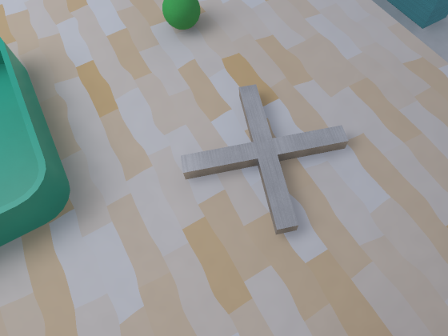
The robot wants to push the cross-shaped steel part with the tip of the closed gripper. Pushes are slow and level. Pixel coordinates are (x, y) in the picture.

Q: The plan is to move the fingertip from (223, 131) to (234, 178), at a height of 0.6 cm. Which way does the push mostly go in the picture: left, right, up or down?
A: down

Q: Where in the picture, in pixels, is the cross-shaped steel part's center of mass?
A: (264, 151)

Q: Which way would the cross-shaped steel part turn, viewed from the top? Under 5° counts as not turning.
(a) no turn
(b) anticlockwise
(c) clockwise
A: b
